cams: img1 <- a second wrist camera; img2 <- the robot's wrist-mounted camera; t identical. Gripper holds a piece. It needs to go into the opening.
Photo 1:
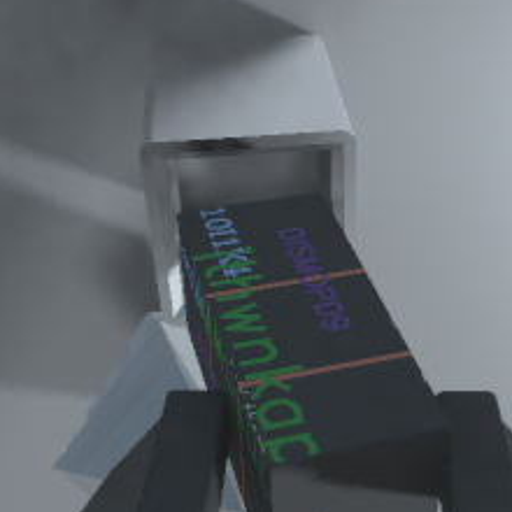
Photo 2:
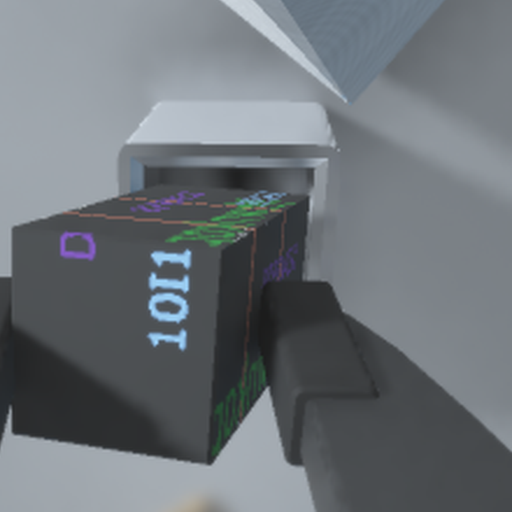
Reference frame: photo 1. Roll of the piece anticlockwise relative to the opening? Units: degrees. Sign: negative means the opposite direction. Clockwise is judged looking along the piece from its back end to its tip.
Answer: -1
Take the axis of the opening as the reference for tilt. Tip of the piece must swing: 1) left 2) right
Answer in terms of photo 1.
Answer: 2
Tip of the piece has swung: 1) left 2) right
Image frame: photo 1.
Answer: 1
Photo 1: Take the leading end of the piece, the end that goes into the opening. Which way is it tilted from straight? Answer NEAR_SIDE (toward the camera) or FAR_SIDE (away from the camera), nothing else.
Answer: NEAR_SIDE
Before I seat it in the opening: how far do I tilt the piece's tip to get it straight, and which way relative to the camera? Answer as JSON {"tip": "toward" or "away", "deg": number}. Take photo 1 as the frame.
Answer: {"tip": "away", "deg": 7}
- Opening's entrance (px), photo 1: (254, 234)
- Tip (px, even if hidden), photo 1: (251, 261)
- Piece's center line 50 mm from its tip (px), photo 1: (337, 461)
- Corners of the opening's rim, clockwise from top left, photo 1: (164, 164), (332, 153), (334, 296), (183, 307)
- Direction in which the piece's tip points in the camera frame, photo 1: [-0.29, -0.67, 0.68]
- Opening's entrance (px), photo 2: (225, 253)
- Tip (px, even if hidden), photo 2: (229, 265)
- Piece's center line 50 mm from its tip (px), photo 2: (135, 329)
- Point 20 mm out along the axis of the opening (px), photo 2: (219, 287)
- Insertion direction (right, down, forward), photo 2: [0.13, -0.41, 0.90]
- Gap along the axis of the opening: 9 mm
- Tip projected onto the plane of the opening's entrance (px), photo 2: (231, 250)
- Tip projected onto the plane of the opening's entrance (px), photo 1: (249, 237)
